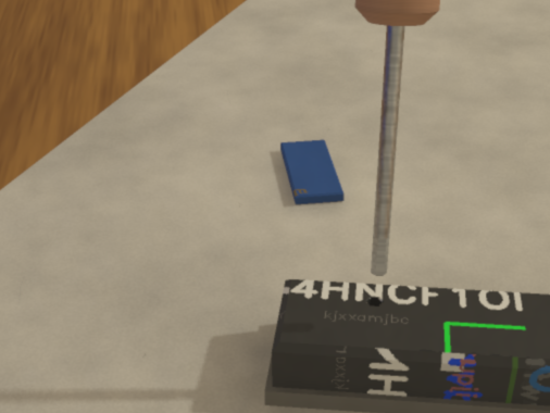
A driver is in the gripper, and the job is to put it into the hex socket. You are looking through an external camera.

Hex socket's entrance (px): x=374, y=301
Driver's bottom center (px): x=378, y=273
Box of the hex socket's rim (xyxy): [366, 296, 382, 305]
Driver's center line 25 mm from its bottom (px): x=385, y=177
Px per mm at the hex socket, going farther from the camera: 2.3
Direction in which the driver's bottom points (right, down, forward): [-0.03, 0.91, 0.42]
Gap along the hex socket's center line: 14.5 mm
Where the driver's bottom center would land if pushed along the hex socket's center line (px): x=375, y=318
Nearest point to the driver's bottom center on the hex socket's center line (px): x=377, y=256

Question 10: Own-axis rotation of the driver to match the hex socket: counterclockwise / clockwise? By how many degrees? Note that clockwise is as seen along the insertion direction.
Can't tell exactly from this view: somewhere between 22° clockwise and 6° counterclockwise. I'd look again from closer, or from another side.

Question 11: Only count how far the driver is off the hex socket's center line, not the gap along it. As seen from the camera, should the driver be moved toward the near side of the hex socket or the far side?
far

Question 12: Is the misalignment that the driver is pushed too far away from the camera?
No

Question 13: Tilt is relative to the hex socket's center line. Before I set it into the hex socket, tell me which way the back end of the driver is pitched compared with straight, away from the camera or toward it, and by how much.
Away from the camera by 13°

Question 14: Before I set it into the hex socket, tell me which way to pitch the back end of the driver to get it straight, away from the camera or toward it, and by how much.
Toward the camera by 13°
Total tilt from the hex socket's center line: 13°
